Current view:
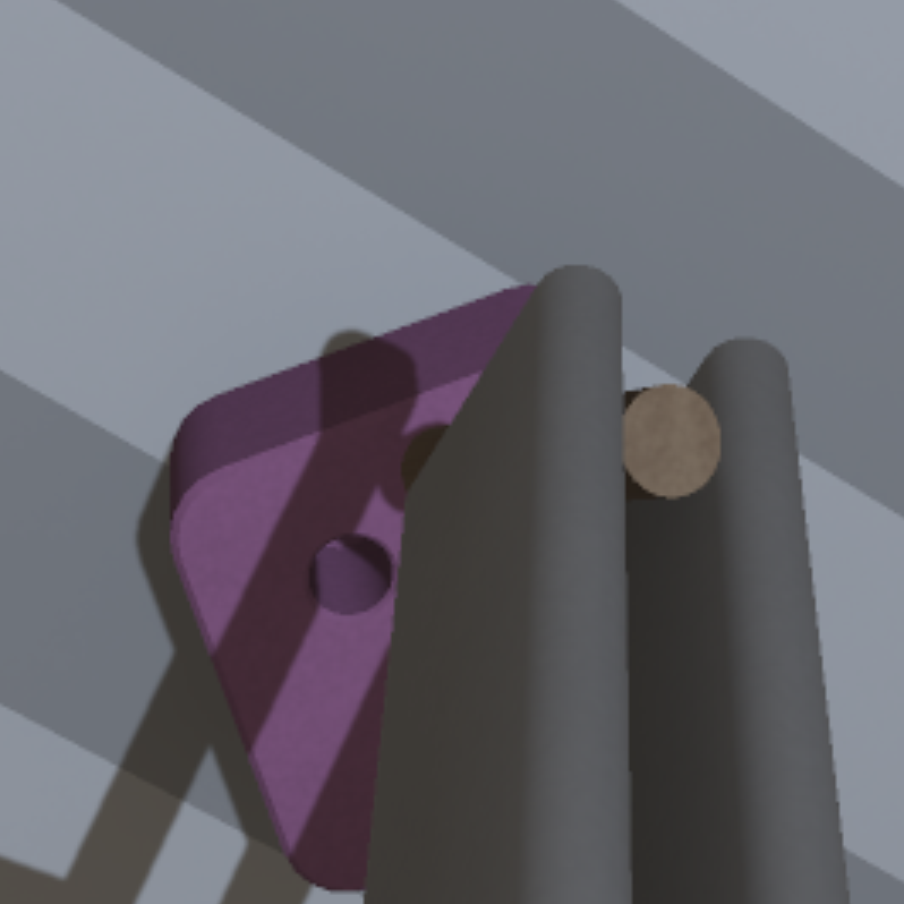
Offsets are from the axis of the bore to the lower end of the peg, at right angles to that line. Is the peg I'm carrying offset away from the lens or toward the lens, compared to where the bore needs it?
It's offset toward the lens.

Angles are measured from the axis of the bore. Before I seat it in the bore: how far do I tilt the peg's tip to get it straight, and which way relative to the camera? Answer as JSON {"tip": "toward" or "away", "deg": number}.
{"tip": "toward", "deg": 24}

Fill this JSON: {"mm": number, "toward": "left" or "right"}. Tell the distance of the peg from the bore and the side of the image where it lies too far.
{"mm": 8.2, "toward": "right"}

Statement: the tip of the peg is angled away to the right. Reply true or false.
false
